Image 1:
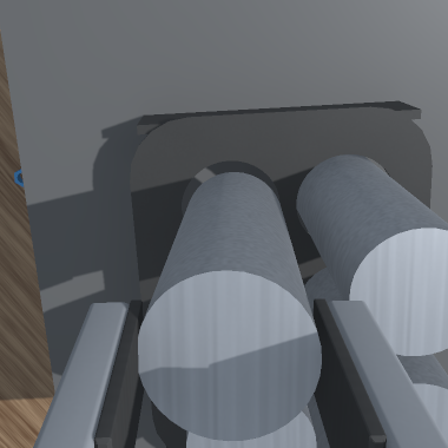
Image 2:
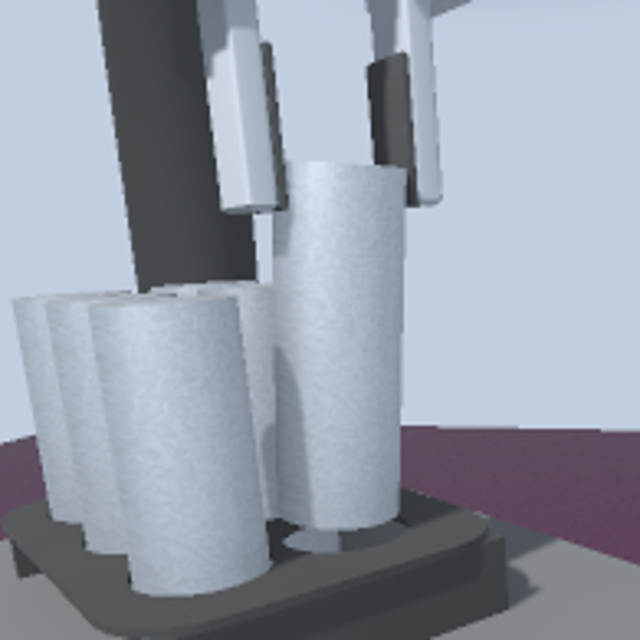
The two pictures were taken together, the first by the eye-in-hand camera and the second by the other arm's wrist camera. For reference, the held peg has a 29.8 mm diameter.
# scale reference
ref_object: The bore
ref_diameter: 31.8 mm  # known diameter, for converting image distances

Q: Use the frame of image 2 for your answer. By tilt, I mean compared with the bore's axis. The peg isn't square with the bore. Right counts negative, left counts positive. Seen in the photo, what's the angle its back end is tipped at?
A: -6°
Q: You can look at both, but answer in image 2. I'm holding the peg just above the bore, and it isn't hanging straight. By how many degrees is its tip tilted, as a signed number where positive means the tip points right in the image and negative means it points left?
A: -6°
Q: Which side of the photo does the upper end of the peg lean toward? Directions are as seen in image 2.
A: The right.
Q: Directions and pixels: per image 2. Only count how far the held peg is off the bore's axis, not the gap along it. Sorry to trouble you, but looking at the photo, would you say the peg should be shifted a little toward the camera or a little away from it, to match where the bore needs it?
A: toward
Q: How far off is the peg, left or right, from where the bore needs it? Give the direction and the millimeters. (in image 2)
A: 1.2 mm left
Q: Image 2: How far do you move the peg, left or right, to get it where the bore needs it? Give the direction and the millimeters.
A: 1.2 mm right
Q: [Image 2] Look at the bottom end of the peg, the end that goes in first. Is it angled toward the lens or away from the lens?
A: away
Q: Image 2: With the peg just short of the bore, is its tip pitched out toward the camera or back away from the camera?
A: Back away from the camera
